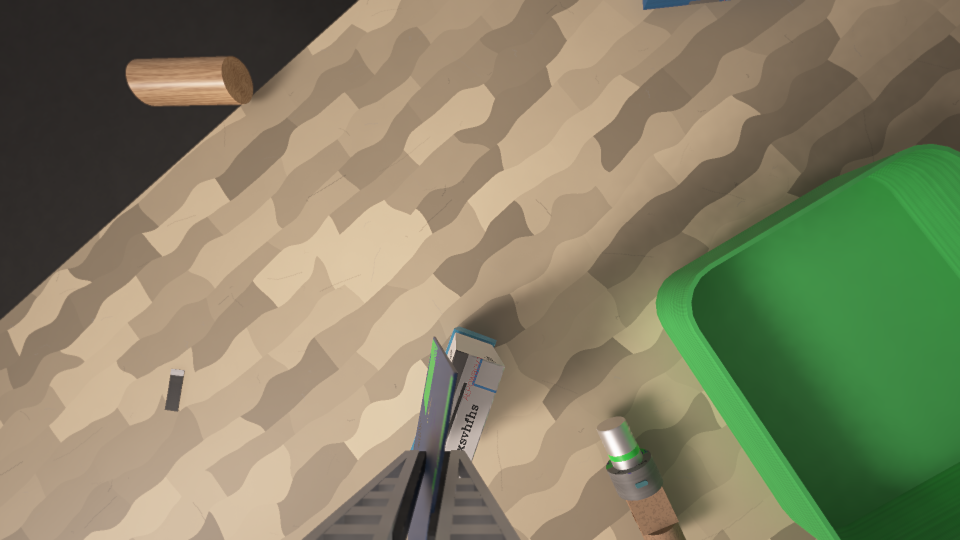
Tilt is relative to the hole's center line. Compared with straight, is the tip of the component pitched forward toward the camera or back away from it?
The tip is pitched back away from the camera.
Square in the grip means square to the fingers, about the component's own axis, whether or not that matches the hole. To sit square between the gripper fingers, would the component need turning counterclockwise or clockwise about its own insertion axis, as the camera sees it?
Counterclockwise
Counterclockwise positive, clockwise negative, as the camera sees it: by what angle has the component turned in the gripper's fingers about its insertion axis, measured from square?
-10°
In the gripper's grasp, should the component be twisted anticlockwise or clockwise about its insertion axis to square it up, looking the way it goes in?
Anticlockwise
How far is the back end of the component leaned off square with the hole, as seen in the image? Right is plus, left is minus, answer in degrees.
5°
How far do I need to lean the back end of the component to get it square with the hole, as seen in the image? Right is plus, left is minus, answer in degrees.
-5°
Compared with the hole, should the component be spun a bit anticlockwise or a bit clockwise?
clockwise
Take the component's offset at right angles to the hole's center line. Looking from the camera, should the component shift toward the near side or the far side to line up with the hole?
Far side
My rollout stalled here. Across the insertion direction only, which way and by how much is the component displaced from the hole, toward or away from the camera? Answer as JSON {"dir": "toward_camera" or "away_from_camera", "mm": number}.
{"dir": "toward_camera", "mm": 18.8}
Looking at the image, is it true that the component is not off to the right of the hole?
Yes
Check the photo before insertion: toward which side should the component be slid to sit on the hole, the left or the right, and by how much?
The right, 11.6 mm
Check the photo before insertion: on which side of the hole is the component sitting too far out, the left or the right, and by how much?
The left, 11.6 mm
